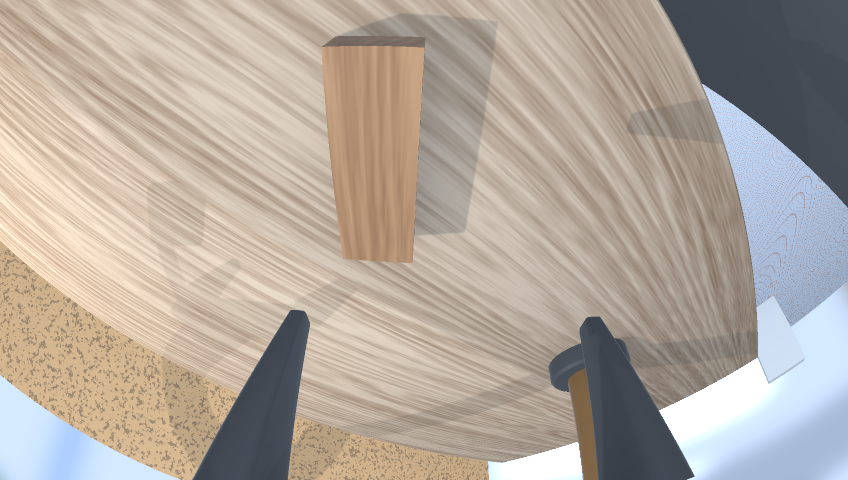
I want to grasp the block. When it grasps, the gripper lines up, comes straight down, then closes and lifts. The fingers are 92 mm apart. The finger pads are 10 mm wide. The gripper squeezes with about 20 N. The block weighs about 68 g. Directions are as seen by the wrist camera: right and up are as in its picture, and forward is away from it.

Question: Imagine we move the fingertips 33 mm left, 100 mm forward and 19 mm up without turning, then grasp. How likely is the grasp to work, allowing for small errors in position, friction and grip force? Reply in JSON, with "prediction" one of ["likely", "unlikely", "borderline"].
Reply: {"prediction": "borderline"}
